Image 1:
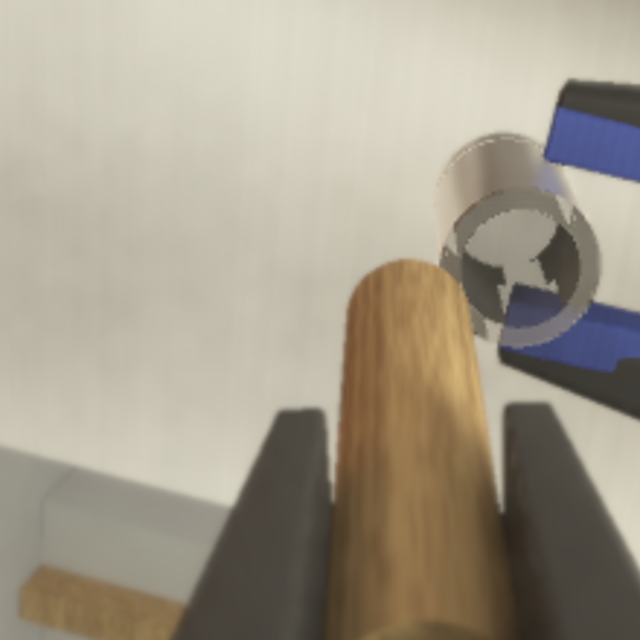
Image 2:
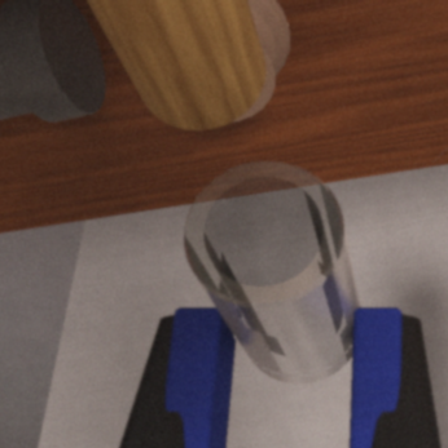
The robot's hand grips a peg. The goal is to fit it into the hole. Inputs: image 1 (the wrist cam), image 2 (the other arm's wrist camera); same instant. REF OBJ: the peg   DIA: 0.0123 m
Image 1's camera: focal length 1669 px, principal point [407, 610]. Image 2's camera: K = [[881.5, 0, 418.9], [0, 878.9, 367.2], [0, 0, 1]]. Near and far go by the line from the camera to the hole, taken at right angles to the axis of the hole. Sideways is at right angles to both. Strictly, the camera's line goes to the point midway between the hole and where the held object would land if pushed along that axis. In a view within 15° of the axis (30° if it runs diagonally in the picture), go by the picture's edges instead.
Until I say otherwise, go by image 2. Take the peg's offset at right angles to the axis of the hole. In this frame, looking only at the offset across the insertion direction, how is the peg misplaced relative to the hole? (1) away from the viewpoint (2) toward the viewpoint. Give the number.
1
